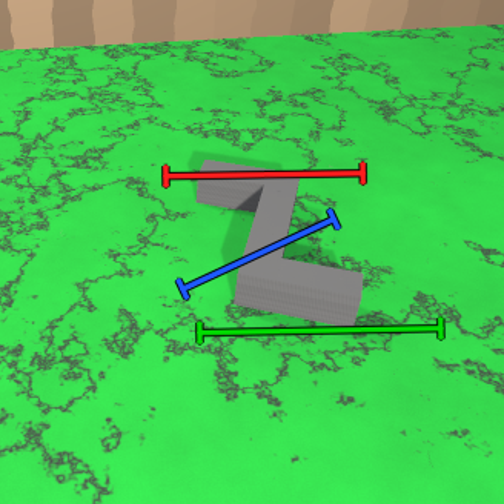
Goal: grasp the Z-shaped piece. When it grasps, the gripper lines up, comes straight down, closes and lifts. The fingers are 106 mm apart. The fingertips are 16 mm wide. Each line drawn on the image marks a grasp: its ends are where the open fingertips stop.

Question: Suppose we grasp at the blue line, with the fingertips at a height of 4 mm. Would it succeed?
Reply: Yes.
